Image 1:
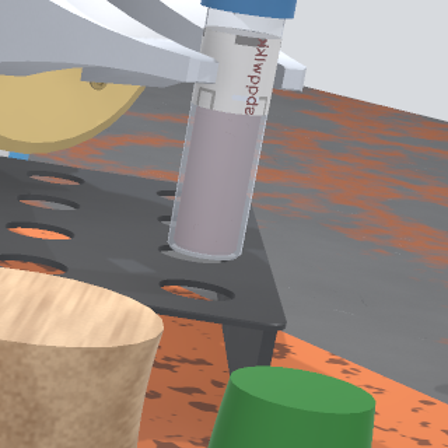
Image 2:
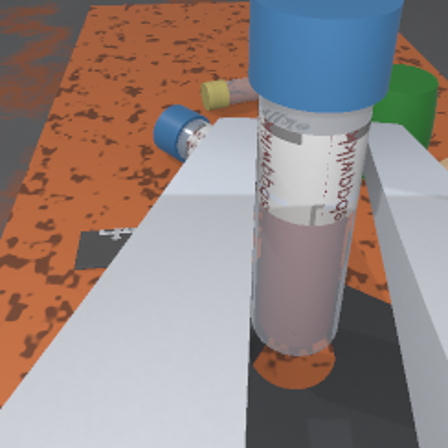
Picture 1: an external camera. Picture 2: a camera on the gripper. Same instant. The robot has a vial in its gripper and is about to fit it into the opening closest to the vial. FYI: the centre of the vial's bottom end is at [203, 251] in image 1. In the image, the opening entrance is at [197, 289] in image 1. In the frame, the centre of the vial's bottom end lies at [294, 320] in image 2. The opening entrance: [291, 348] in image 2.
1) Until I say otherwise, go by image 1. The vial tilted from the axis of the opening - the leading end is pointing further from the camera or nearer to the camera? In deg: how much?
0°
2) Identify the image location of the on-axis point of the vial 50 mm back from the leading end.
[243, 28]
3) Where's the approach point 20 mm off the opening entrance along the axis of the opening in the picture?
[212, 204]
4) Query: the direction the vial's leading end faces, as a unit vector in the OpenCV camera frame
[-0.13, 0.92, 0.36]
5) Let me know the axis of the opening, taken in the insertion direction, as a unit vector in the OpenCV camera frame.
[-0.13, 0.92, 0.36]
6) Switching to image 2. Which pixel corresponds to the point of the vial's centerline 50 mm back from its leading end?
[315, 100]
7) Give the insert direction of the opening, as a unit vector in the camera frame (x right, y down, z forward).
[-0.02, 0.86, 0.51]
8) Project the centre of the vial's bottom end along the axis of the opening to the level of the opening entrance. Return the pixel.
[291, 349]
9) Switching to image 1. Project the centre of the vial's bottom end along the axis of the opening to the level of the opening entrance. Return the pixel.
[196, 289]
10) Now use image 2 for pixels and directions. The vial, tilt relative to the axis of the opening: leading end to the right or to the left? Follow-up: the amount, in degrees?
0°
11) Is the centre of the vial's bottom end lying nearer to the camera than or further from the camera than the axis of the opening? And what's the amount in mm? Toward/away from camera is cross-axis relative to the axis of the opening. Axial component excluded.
0 mm
